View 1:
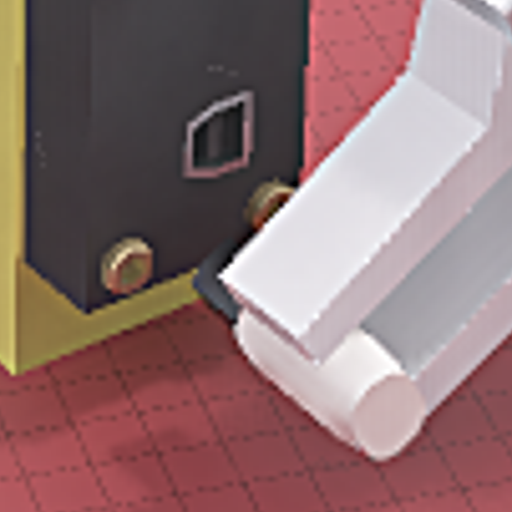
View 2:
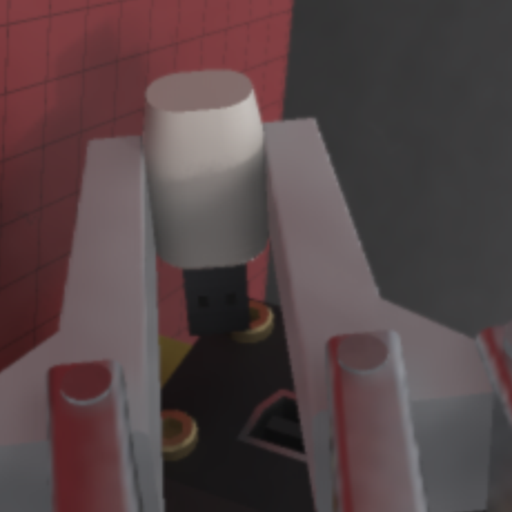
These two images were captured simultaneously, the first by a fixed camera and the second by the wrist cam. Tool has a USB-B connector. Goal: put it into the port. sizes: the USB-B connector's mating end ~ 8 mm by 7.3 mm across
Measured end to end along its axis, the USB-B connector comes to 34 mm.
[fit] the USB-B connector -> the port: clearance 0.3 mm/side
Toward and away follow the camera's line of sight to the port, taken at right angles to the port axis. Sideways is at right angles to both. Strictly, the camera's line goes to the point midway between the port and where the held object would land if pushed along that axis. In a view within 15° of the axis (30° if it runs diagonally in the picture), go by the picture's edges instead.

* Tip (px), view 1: (218, 273)
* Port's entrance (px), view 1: (218, 138)
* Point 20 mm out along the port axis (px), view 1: (316, 214)
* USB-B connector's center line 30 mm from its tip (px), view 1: (366, 397)
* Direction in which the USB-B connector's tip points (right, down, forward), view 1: [-0.60, -0.36, 0.71]
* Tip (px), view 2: (218, 316)
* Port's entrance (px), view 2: (291, 423)
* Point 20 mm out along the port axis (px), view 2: (284, 303)
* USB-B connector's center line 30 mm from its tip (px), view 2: (201, 121)
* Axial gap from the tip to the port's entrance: 0.0088 m
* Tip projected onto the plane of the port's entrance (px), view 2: (223, 365)
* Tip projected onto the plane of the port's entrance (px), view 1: (177, 240)
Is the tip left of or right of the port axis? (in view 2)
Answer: Left
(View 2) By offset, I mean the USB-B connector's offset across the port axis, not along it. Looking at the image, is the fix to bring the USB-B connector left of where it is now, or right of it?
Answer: The fix is to bring it right.
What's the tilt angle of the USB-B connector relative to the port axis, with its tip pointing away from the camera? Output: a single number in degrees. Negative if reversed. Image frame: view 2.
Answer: -1
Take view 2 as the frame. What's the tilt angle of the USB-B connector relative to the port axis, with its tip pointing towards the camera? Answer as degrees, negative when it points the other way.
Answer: 1
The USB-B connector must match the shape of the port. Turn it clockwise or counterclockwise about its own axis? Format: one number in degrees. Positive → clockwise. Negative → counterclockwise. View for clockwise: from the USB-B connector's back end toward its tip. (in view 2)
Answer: 31
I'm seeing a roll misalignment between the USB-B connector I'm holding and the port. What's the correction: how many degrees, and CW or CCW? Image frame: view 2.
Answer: 31° CW
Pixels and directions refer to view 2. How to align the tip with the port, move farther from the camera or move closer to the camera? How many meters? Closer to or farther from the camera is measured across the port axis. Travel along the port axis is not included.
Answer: Closer, 0.0114 m
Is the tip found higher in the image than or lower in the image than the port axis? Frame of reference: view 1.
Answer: Lower
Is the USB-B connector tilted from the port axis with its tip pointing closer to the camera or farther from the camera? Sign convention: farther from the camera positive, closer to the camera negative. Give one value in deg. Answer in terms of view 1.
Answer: 1
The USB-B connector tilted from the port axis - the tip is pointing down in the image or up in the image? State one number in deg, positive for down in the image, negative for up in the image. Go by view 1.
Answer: -1
